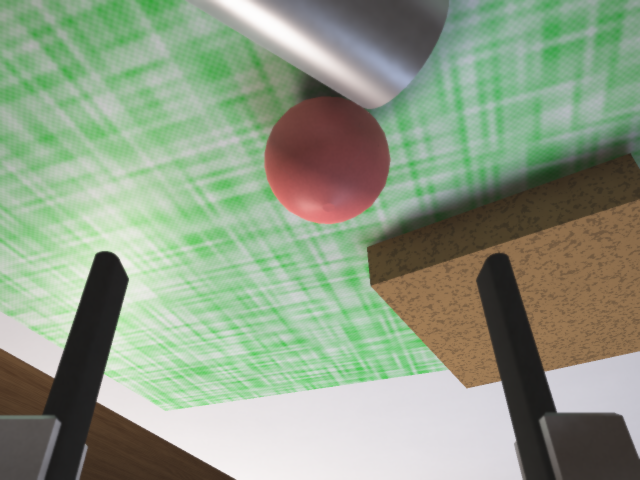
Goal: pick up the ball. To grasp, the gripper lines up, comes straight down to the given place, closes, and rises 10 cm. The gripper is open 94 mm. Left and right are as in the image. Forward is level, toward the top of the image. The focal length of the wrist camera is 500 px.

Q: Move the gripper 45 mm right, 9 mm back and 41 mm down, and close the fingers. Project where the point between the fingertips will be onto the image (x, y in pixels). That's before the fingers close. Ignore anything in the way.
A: (440, 179)

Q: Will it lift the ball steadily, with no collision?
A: No.

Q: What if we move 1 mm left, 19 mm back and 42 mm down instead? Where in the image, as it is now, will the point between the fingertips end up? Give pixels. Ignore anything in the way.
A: (302, 200)

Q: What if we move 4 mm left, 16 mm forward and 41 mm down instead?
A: (289, 120)

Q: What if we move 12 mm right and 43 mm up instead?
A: (361, 431)
